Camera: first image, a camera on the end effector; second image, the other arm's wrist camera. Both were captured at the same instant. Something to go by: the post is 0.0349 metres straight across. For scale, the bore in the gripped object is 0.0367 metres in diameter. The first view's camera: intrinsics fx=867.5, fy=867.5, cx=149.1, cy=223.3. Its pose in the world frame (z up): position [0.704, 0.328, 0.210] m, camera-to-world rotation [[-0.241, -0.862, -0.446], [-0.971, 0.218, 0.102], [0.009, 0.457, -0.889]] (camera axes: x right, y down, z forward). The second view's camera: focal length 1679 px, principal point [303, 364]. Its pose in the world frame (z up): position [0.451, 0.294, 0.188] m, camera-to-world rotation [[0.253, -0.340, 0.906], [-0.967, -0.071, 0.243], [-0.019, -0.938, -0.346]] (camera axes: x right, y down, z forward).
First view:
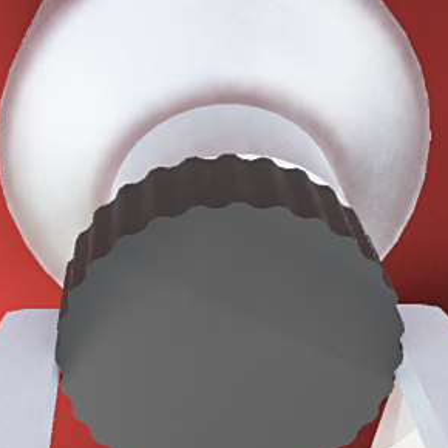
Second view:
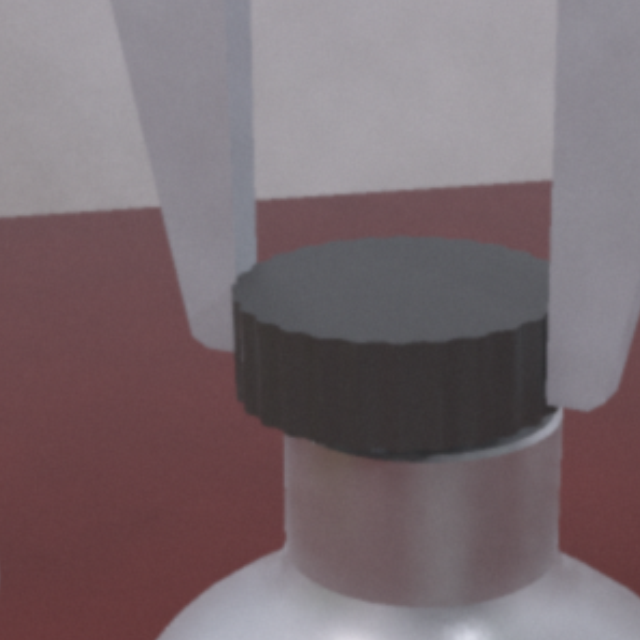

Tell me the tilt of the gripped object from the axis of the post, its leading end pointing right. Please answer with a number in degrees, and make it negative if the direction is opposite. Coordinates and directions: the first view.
0
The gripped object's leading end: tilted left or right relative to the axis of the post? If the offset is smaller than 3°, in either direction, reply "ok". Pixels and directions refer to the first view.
ok
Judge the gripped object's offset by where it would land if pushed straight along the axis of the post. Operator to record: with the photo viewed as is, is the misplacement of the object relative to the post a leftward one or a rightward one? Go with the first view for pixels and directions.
Leftward
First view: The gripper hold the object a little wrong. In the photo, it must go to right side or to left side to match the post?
Right side
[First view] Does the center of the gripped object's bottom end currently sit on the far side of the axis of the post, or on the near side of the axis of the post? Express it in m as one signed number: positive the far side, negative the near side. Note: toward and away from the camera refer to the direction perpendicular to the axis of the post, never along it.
+0.0012
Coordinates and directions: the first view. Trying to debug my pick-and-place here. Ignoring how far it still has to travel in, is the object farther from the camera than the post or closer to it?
Farther
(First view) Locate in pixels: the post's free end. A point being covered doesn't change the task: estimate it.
[235, 277]
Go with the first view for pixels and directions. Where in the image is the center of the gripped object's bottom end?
[220, 297]
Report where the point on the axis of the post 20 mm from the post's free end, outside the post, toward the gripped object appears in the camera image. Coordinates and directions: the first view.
[252, 368]
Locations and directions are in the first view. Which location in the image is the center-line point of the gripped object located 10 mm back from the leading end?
[226, 342]
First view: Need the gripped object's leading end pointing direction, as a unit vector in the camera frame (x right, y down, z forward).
[0.00, -0.47, 0.88]
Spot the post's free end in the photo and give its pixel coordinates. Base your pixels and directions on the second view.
[422, 402]
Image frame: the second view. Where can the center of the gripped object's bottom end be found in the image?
[401, 384]
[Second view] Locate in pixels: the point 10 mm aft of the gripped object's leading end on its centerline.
[400, 308]
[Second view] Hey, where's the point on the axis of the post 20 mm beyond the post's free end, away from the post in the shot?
[422, 248]
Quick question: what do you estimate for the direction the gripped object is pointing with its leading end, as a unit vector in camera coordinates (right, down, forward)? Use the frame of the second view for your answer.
[0.03, 0.93, 0.36]
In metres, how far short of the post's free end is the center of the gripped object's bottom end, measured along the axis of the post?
0.0025 m
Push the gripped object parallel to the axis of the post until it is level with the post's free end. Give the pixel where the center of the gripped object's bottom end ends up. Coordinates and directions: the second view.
[401, 403]
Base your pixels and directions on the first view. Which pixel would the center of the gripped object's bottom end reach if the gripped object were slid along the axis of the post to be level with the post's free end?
[219, 287]
